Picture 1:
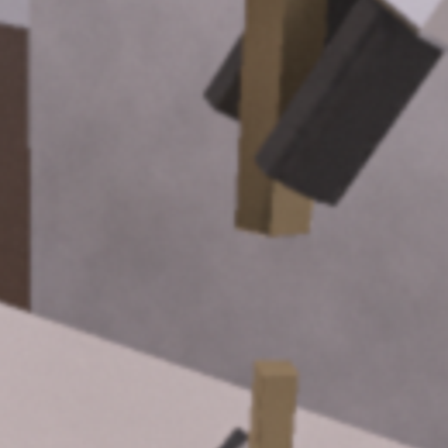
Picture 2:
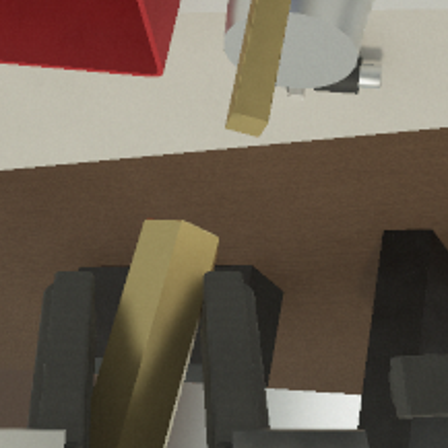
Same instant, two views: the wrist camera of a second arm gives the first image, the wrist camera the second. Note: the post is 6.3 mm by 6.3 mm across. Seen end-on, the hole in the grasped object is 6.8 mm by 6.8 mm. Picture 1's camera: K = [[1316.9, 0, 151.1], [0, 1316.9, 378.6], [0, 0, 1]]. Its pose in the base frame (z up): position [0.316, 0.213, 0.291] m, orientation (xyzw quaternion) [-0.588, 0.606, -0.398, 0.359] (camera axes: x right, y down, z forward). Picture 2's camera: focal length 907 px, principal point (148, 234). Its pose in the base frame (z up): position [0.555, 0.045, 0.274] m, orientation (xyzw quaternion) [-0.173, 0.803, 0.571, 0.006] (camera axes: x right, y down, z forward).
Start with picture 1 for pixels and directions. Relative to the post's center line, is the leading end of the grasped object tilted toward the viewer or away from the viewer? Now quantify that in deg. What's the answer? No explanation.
3 degrees toward
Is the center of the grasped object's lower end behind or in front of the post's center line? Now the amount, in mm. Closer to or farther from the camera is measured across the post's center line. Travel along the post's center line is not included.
6.4 mm behind
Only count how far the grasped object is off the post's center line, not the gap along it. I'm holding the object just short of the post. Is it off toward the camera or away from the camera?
It's off away from the camera.
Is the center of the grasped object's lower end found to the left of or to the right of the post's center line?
left
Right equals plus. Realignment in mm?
2.3 mm
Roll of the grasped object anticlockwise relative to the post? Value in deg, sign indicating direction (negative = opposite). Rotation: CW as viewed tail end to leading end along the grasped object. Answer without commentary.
11
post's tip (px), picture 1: (276, 367)
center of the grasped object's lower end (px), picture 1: (273, 226)
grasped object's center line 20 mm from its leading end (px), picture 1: (280, 104)
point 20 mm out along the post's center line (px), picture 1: (285, 255)
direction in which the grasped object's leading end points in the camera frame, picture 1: [-0.02, 0.93, 0.37]
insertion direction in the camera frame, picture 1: [-0.03, 0.90, 0.43]
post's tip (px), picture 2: (246, 125)
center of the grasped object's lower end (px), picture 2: (182, 235)
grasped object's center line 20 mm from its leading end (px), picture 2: (149, 350)
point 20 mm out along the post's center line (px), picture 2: (225, 230)
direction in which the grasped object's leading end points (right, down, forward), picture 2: [0.27, -0.90, 0.35]
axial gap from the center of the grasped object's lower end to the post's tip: 22.6 mm
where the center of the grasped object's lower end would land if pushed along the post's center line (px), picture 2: (207, 115)
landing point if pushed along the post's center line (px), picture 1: (264, 351)
